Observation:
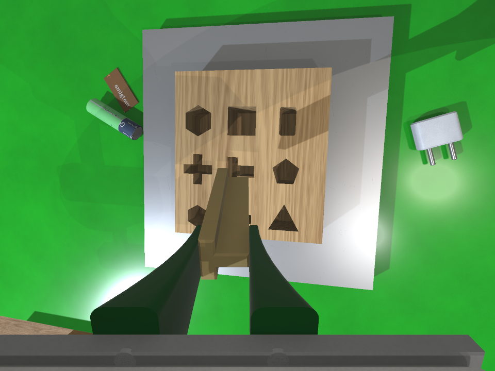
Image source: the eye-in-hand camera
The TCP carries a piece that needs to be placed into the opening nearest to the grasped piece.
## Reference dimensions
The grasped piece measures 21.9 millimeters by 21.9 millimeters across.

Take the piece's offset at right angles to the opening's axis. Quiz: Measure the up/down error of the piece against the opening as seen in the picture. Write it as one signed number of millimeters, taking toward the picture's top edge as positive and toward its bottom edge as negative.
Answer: -6 mm
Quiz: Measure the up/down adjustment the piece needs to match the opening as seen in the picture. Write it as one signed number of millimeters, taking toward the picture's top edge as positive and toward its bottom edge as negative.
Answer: +6 mm
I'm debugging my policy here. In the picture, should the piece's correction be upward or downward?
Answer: Upward
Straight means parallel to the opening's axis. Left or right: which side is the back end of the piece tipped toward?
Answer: Right
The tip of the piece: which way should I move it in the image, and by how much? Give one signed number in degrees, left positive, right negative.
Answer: -10°
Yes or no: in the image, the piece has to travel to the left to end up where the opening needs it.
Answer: Yes
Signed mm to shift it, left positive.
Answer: 4 mm
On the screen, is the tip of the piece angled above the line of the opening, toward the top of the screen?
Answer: Yes
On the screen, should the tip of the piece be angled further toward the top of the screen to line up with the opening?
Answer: No
